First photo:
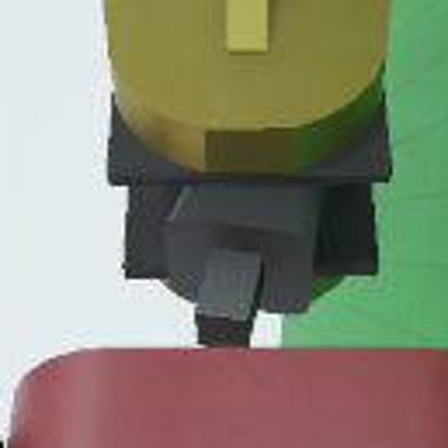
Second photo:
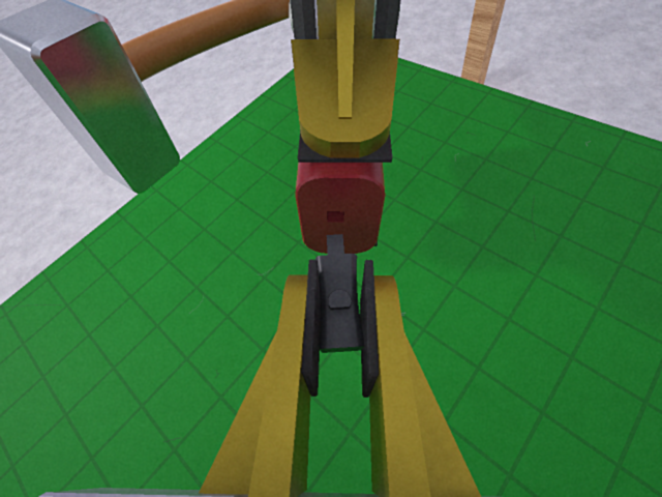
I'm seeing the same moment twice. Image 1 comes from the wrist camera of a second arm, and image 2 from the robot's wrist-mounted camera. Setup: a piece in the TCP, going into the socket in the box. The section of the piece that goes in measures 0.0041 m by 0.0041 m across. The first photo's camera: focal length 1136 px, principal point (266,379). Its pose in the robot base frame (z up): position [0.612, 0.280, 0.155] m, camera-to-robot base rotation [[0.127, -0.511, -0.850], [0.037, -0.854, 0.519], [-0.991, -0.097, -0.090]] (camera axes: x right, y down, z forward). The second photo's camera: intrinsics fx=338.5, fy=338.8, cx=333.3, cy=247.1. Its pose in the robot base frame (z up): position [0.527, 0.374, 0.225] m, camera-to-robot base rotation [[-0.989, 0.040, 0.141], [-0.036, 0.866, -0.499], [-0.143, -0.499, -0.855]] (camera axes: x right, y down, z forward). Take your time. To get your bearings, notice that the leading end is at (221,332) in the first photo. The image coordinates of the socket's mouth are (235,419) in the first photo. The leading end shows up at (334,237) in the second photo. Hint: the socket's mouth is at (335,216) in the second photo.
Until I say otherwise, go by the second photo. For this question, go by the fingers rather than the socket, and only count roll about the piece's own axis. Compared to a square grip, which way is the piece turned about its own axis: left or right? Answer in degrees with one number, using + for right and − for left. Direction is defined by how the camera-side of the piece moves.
0
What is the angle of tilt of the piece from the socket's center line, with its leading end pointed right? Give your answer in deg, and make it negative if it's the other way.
-5
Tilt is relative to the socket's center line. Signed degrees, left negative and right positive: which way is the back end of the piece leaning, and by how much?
+5°
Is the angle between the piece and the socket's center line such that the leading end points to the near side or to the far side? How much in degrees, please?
near side, 11 degrees
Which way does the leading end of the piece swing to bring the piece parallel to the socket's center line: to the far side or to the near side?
far side
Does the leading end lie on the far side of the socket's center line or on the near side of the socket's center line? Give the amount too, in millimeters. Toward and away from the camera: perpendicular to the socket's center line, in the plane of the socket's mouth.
near side, 1.3 mm
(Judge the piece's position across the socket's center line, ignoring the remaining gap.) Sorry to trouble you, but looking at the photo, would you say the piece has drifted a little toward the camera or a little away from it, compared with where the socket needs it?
toward
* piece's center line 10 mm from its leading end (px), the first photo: (246,240)
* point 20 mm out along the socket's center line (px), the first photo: (239,212)
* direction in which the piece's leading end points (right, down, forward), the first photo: [-0.18, 0.79, -0.59]
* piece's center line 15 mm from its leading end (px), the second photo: (338,294)
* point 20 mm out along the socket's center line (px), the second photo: (334,282)
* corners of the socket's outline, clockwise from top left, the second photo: (326,211), (344,211), (344,221), (327,221)
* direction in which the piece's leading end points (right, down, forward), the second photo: [-0.06, -0.93, 0.37]
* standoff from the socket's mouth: 7.7 mm
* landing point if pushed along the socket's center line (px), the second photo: (335,213)
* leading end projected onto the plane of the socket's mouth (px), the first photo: (218,418)
